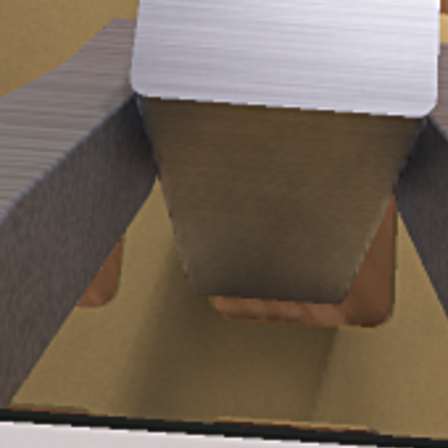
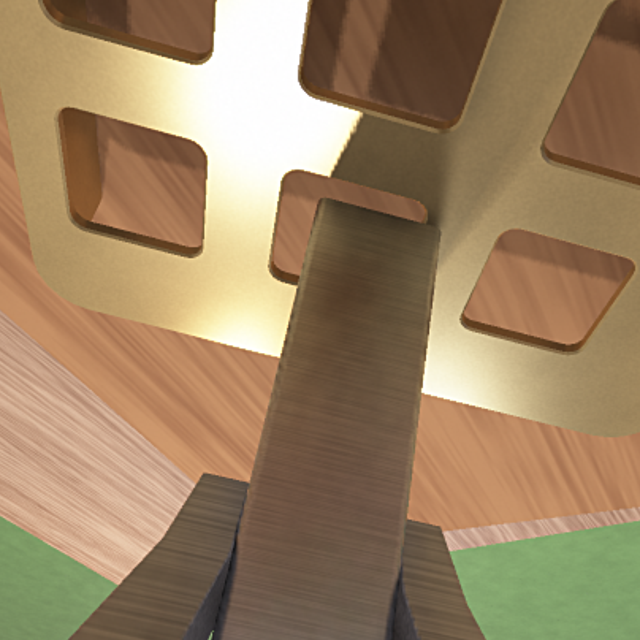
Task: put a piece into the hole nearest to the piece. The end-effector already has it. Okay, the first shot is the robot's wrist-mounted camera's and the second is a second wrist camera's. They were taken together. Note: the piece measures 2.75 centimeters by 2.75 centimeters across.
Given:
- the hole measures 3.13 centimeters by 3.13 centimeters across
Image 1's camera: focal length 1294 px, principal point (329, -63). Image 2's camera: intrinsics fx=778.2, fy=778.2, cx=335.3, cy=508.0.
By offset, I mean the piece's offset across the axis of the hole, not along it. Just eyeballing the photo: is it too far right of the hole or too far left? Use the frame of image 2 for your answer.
It's too far right.
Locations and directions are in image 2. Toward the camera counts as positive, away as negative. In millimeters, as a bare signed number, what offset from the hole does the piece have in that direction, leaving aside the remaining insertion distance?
-1.5
